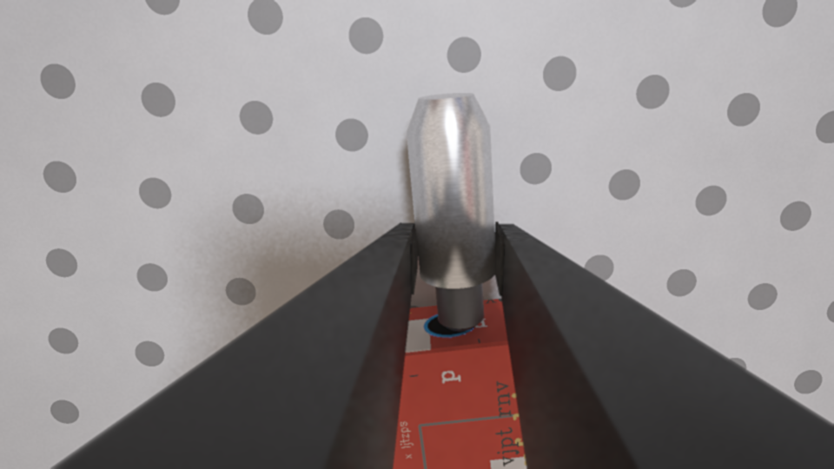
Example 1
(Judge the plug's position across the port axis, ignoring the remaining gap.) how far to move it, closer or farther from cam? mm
farther, 3.4 mm
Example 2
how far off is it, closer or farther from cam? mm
closer, 3.4 mm
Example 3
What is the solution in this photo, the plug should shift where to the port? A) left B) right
A
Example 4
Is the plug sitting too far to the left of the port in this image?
No
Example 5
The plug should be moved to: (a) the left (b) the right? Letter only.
a
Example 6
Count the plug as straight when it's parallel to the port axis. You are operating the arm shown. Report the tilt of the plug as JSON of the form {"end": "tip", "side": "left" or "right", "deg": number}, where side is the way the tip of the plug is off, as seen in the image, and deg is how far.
{"end": "tip", "side": "left", "deg": 2}
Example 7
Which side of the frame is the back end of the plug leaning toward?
Right
